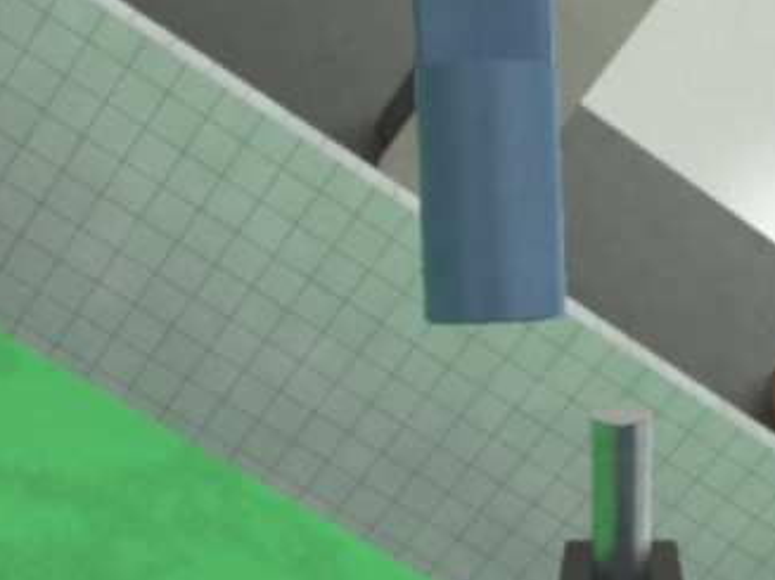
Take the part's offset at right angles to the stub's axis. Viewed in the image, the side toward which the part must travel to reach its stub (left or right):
Right
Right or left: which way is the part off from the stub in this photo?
It's off to the left.
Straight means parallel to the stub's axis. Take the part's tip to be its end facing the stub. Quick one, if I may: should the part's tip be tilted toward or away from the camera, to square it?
Away
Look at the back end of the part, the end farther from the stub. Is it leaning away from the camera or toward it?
Away
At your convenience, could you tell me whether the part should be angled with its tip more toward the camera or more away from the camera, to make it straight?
Away
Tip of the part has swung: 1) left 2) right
2
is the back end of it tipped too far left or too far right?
left
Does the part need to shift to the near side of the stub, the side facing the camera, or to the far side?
far
